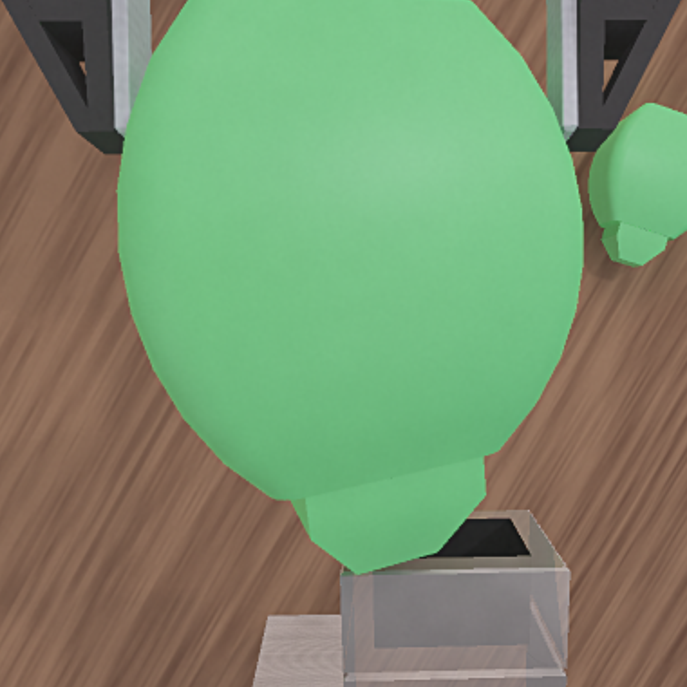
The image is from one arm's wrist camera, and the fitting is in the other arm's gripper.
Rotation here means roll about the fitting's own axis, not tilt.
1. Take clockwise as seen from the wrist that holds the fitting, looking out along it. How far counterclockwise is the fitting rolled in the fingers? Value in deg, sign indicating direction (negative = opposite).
20

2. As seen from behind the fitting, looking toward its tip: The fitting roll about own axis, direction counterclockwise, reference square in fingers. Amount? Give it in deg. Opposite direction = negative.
20

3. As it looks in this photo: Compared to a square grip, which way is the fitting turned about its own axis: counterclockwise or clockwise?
counterclockwise

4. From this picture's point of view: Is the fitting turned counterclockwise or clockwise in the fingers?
counterclockwise
